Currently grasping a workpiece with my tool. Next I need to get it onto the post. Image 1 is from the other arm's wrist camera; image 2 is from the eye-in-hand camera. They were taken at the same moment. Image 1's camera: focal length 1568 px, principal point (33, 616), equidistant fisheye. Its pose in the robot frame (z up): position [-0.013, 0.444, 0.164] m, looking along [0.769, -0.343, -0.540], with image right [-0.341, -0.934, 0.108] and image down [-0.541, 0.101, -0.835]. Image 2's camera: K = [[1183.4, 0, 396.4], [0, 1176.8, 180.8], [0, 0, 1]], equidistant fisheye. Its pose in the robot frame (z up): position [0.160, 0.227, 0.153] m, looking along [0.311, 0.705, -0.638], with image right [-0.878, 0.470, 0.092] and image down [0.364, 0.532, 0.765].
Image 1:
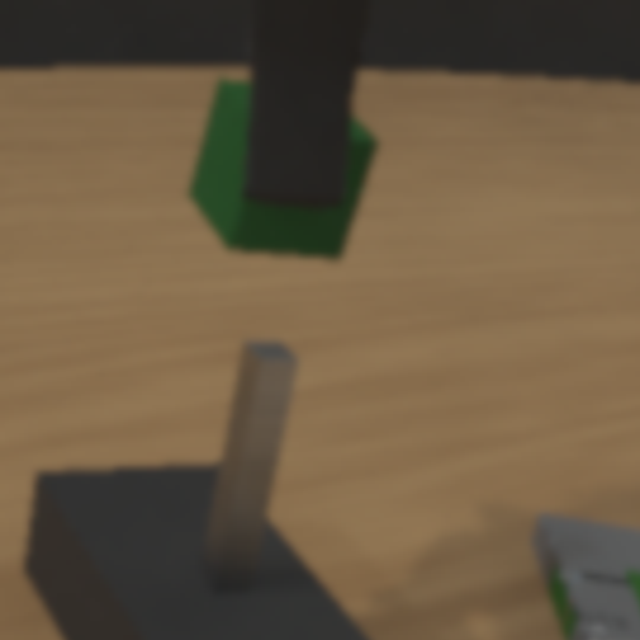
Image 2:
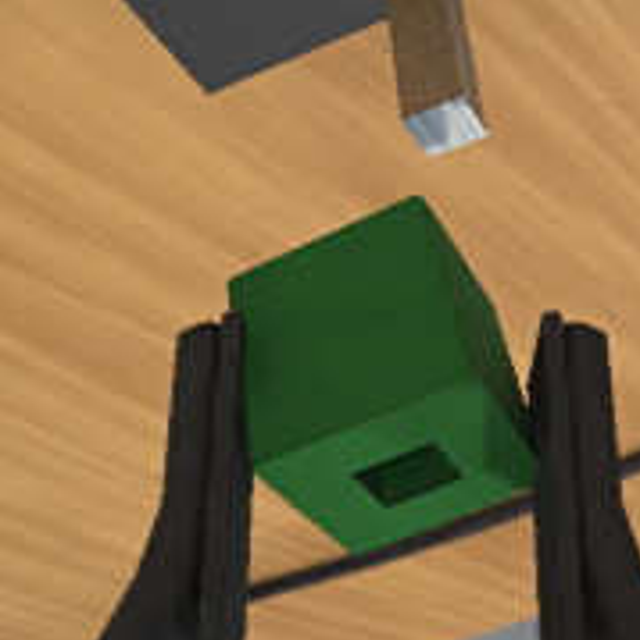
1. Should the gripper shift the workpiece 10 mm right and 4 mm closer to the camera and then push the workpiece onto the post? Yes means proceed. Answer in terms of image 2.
No. Tilt the workpiece's rear end 6° left and 5° farther from the camera, pivoting on its leading end. Roll it 3° counterclockwise, as seen from its rear end. Then make that move, and guide it straight on.

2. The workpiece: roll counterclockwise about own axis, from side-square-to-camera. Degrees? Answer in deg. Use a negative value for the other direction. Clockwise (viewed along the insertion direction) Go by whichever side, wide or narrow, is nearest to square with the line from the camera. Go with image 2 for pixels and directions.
17

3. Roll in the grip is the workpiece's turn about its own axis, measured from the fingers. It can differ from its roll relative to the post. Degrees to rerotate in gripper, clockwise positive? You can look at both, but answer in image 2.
+24°
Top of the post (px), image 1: (271, 350)
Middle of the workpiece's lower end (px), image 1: (263, 227)
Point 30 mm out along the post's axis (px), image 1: (303, 179)
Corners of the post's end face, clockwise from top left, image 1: (242, 342), (280, 341), (299, 359), (260, 359)
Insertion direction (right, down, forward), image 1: [-0.11, 0.83, 0.54]
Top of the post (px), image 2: (445, 128)
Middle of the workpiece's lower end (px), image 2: (365, 293)
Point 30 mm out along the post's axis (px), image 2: (483, 367)
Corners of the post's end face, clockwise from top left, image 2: (401, 120), (462, 96), (488, 135), (428, 157)
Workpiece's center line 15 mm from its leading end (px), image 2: (394, 415)
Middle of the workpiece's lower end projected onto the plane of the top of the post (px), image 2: (353, 160)
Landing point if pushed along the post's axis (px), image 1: (246, 324)

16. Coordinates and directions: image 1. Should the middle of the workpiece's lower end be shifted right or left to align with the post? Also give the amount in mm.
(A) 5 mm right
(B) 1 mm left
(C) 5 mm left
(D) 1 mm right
A

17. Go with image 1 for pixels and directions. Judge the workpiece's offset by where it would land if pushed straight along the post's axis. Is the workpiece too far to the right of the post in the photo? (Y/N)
N

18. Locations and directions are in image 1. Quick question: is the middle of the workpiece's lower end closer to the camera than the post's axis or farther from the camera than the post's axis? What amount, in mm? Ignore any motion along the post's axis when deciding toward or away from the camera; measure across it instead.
10 mm farther

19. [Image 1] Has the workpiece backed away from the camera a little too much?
Yes
